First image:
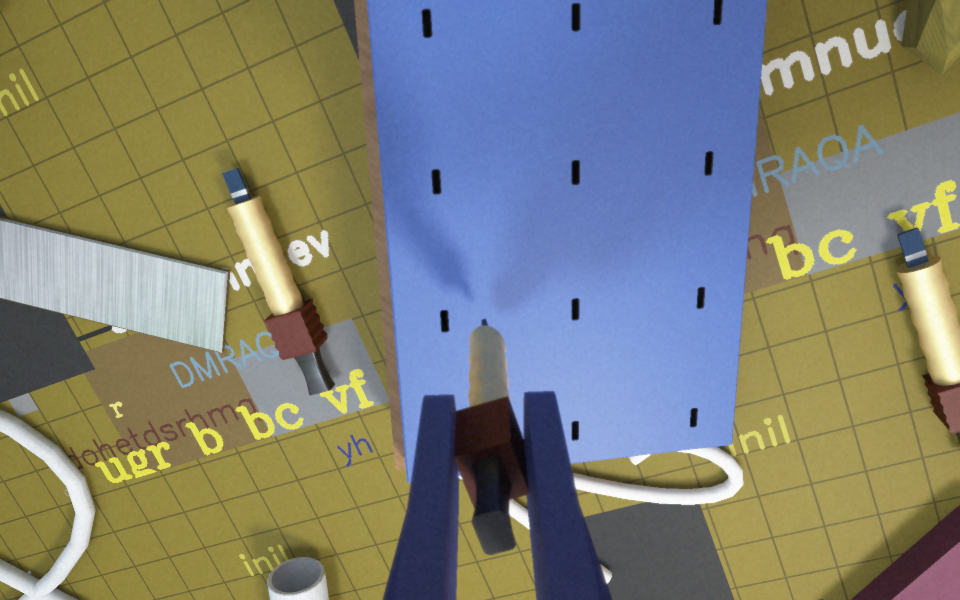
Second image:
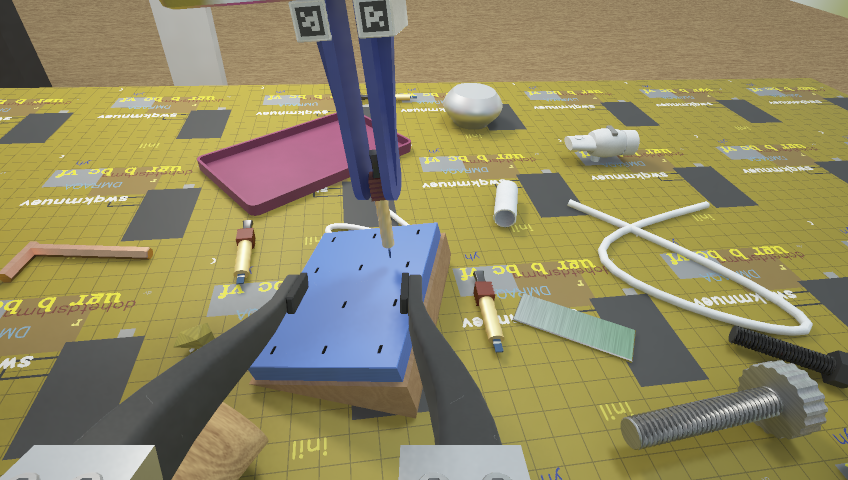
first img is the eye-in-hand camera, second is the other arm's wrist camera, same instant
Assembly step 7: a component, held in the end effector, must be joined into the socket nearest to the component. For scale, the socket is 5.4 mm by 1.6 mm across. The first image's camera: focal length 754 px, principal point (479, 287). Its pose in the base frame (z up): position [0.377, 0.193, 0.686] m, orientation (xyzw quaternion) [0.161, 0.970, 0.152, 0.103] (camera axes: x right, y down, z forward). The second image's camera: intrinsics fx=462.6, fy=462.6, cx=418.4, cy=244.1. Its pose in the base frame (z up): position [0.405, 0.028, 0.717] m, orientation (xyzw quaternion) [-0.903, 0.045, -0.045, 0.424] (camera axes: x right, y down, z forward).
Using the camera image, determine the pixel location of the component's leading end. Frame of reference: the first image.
(486, 327)
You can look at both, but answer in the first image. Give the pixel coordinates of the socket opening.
(444, 321)
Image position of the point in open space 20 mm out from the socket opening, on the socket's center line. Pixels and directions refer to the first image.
(453, 354)
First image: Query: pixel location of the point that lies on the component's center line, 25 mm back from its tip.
(488, 381)
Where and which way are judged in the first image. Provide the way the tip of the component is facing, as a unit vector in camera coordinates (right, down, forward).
[-0.01, -0.39, 0.92]
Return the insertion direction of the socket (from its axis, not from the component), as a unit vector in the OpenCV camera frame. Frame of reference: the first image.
[-0.14, -0.32, 0.94]
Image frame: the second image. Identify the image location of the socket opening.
(407, 264)
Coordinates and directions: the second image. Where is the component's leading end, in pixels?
(390, 255)
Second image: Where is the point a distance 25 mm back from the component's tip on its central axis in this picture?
(384, 222)
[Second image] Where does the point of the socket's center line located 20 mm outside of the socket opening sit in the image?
(399, 239)
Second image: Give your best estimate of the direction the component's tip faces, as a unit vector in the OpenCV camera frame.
[0.10, 0.82, 0.56]
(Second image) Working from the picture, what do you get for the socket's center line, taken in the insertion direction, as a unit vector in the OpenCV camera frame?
[0.24, 0.78, 0.57]
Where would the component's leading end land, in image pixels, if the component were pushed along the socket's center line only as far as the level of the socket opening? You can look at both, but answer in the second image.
(393, 265)
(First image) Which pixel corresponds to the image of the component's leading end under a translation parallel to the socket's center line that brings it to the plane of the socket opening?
(481, 314)
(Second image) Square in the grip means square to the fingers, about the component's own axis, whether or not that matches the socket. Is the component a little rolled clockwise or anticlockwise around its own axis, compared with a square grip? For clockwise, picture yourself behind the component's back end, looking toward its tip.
anticlockwise
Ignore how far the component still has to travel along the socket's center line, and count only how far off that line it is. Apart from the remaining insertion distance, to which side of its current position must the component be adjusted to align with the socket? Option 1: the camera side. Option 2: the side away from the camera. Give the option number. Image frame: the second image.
1
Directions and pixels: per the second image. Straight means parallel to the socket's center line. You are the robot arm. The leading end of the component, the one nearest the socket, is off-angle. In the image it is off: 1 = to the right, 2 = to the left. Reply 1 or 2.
2
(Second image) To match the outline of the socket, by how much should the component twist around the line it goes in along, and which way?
Clockwise, 16°.
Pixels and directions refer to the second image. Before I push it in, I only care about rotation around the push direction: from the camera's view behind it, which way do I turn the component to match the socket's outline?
Clockwise
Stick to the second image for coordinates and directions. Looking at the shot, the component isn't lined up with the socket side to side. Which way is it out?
Left
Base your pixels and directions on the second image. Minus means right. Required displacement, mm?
-8.5 mm
